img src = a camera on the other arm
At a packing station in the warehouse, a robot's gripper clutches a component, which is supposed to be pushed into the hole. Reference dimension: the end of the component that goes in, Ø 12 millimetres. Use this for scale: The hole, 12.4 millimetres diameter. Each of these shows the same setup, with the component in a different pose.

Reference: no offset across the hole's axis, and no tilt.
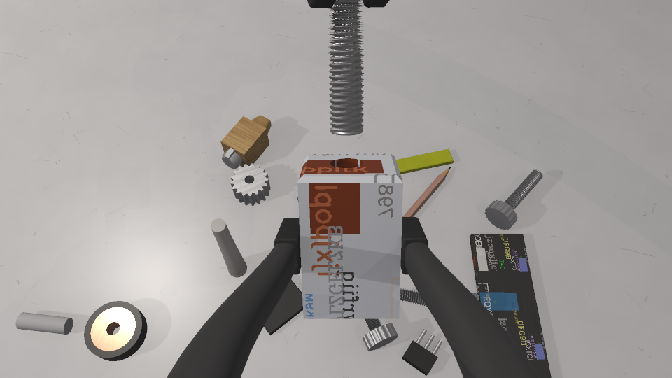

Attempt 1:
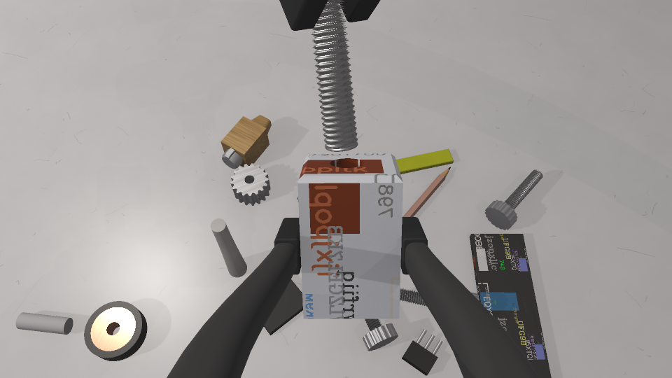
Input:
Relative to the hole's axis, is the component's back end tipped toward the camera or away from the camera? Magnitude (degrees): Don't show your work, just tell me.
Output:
Toward, 2°
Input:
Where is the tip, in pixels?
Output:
[341, 146]
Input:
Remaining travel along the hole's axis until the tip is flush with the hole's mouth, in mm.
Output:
6 mm

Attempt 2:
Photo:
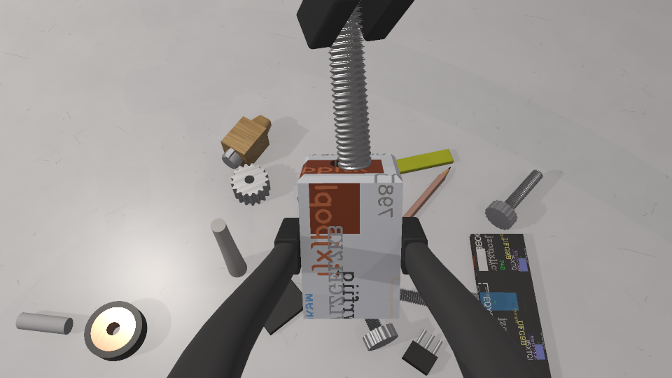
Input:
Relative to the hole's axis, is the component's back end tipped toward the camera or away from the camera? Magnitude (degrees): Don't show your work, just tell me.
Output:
Toward, 2°
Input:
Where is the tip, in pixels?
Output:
[354, 165]
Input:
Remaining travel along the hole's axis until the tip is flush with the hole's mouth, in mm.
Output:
1 mm

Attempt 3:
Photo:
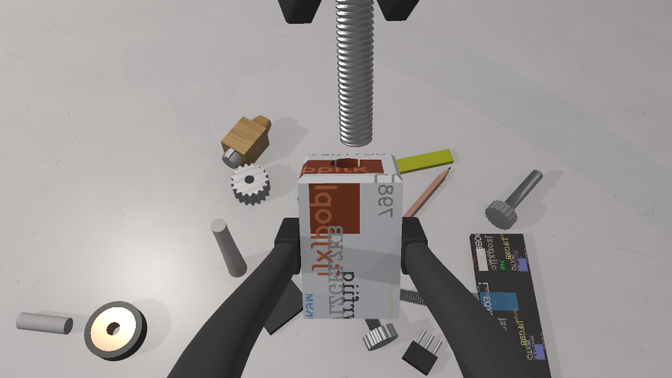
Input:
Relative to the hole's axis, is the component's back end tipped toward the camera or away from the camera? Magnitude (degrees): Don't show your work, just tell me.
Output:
Toward, 16°
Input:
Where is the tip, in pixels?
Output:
[356, 139]
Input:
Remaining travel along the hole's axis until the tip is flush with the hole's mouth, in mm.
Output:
8 mm

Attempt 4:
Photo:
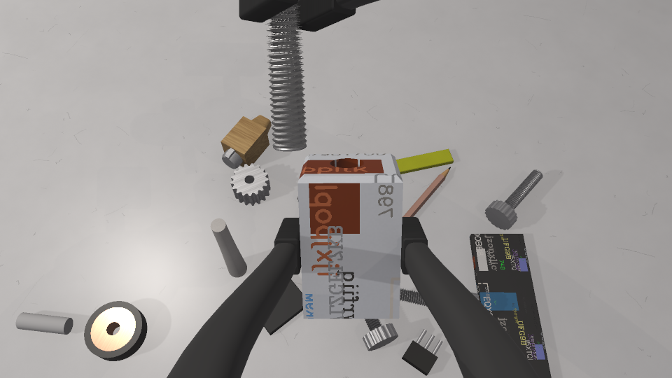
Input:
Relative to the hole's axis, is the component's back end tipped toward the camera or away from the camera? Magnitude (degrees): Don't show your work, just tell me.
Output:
0°
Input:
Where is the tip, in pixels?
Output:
[290, 147]
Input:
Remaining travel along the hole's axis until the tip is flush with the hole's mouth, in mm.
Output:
7 mm

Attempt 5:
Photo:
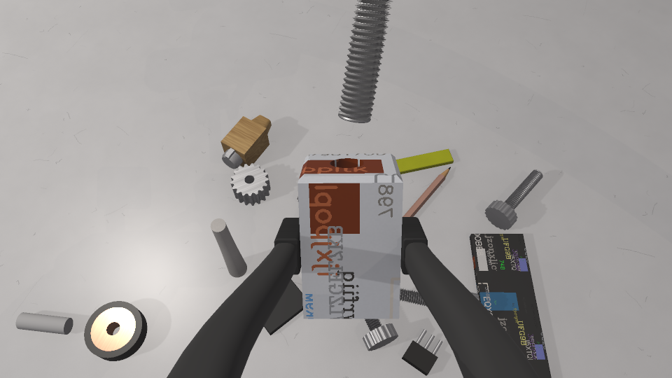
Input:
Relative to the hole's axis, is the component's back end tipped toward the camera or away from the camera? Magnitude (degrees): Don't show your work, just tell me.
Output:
Toward, 4°
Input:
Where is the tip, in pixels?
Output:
[354, 118]
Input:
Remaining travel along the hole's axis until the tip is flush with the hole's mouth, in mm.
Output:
16 mm

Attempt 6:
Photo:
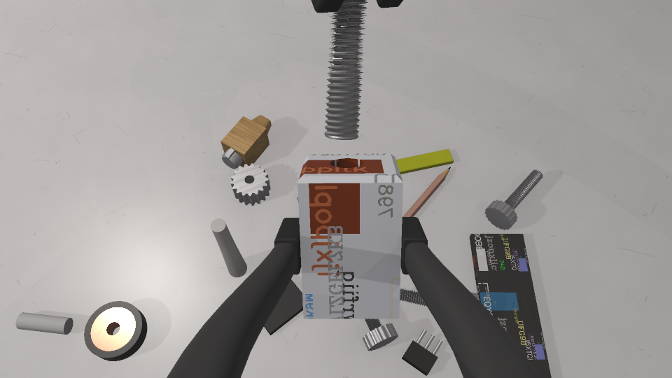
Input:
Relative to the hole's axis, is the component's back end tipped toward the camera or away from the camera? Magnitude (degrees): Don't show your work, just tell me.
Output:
Away, 2°
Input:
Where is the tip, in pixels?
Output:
[341, 136]
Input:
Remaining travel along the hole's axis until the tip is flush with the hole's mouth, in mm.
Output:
11 mm

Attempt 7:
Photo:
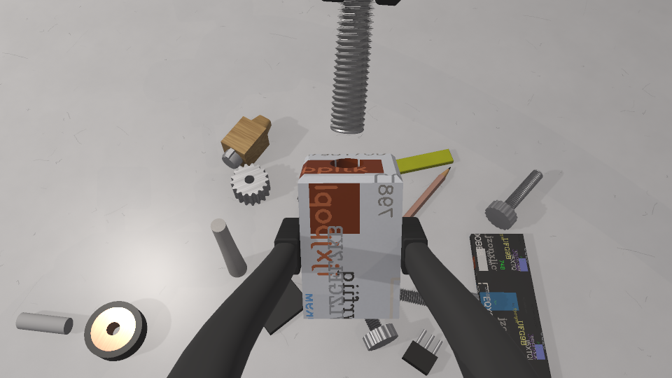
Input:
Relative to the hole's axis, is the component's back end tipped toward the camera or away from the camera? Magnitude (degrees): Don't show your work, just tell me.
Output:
Toward, 2°
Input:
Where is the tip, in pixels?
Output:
[346, 129]
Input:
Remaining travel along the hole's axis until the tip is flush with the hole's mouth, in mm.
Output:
13 mm
